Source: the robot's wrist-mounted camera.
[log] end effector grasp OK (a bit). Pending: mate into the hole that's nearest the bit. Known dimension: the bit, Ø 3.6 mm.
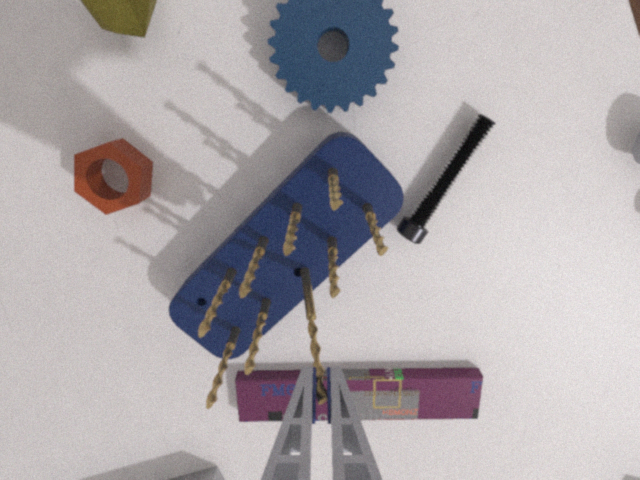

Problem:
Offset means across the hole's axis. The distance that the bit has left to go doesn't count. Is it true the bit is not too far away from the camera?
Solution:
Yes

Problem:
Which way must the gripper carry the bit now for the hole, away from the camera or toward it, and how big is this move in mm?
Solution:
Away from the camera, 1.5 mm.

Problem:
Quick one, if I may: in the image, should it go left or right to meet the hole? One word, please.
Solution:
left

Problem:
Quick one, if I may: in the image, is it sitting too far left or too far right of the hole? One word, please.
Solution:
right

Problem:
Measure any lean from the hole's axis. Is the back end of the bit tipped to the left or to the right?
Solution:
right

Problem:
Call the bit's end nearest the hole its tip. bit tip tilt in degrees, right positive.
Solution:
-8

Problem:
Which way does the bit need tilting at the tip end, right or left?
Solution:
Right

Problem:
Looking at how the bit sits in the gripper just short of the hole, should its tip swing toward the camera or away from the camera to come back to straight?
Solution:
Its tip should swing 13° away from the camera.

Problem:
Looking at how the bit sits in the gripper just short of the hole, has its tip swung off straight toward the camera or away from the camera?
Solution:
Its tip has swung 13° toward the camera.

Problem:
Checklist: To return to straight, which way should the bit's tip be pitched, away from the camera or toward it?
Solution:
The tip should be pitched 13° away from the camera.
